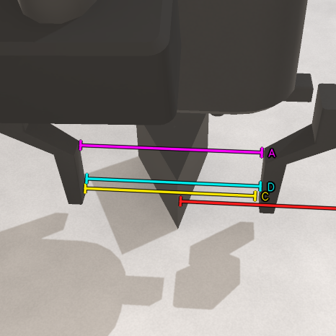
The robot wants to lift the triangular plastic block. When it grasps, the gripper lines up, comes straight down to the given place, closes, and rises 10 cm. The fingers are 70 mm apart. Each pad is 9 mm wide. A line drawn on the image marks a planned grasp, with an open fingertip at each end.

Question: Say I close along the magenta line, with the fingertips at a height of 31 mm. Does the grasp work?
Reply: No.
